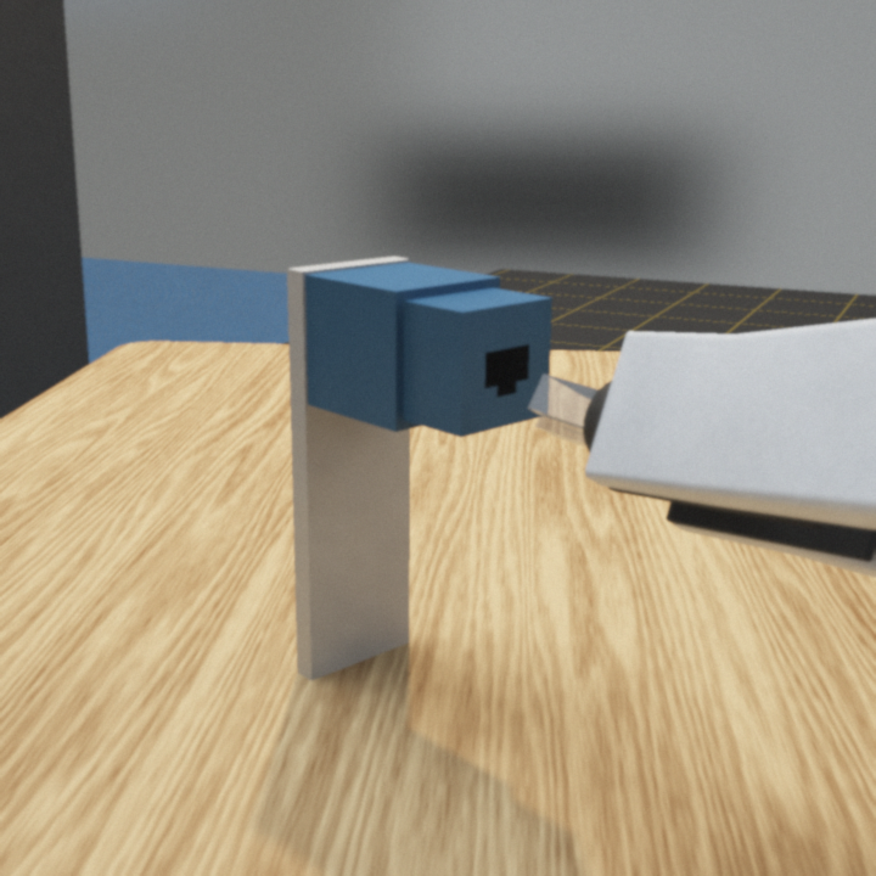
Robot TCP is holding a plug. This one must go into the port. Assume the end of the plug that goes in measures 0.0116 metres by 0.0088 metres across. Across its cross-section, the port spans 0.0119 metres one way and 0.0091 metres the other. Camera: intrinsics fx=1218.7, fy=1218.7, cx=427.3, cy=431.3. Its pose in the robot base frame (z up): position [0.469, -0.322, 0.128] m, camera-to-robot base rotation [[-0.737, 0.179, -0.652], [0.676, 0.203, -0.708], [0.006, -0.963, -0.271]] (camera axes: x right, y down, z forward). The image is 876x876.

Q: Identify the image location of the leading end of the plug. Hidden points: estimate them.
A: (556, 402)

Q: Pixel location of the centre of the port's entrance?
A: (507, 366)

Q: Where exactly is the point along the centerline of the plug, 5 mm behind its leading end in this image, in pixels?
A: (575, 408)

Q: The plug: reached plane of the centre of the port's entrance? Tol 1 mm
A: no

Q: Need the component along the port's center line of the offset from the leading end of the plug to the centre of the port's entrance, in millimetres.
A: 18 mm

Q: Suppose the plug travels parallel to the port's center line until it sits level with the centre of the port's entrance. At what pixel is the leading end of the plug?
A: (484, 384)

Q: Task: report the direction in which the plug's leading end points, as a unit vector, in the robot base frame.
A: [-0.14, -0.99, 0.00]

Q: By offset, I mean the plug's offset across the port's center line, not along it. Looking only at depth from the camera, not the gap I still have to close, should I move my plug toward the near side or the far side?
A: Toward the far side.

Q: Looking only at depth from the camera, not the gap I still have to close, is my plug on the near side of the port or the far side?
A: It's on the near side.

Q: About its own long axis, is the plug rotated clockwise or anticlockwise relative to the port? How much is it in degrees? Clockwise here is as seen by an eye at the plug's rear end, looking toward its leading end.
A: clockwise, 30 degrees

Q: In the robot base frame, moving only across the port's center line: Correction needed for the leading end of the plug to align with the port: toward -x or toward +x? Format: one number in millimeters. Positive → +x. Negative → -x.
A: -6

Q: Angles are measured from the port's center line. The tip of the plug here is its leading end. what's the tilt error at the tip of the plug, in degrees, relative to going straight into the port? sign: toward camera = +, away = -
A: -7°

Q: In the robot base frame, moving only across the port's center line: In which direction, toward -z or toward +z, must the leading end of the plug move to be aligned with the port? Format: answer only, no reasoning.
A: +z

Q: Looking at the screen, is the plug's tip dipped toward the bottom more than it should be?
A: No

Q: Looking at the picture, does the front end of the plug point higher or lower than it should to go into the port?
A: higher
